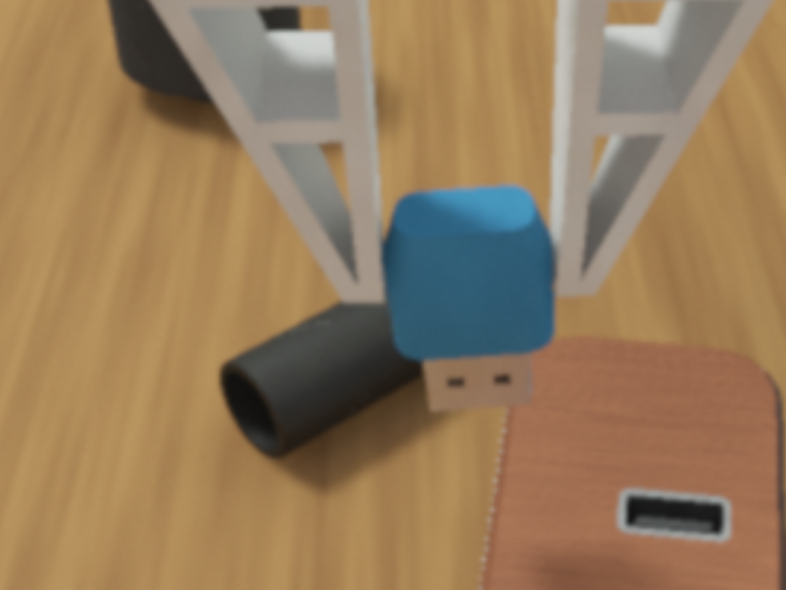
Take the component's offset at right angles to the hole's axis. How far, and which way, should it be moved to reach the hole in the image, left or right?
25 mm right
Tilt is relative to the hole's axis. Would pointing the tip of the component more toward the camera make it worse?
No
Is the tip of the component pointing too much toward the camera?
No
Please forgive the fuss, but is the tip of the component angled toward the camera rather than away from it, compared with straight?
No
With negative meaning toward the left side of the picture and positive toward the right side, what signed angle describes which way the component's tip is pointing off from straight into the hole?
+2°
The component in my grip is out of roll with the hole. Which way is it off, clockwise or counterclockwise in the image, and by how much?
Counterclockwise, by 10°.
